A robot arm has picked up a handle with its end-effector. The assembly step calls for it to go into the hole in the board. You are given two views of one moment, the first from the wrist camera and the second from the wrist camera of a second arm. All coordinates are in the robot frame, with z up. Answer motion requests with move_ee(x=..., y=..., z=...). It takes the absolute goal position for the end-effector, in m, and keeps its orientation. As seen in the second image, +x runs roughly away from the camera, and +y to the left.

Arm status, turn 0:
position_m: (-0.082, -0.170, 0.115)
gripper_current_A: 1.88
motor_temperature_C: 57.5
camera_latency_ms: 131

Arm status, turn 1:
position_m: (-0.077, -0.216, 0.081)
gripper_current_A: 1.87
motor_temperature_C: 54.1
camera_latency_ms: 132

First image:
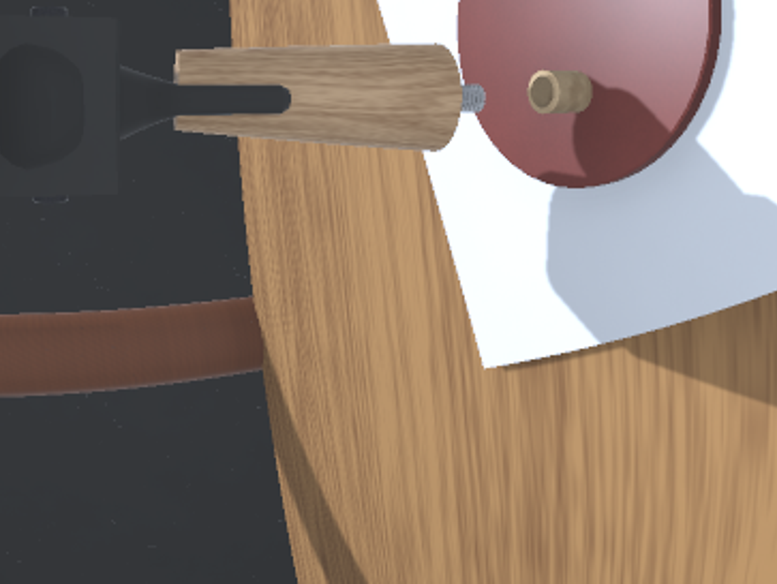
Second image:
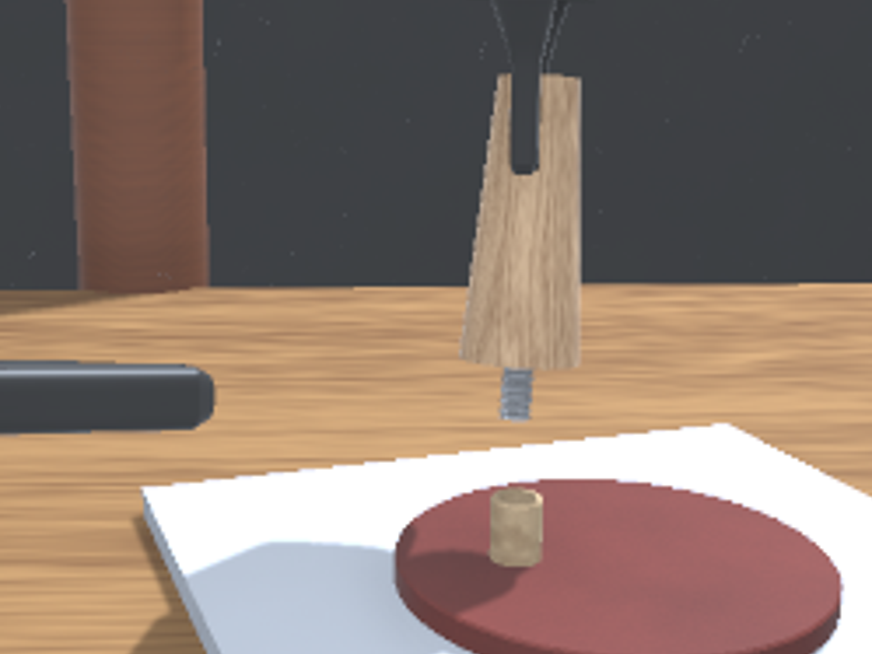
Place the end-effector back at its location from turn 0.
move_ee(x=-0.082, y=-0.170, z=0.115)
